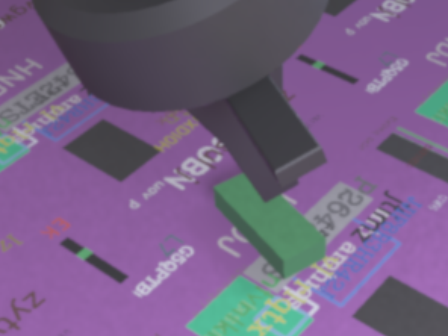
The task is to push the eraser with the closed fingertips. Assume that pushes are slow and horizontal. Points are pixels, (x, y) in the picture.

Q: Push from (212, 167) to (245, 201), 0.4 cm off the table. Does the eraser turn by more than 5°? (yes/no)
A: no
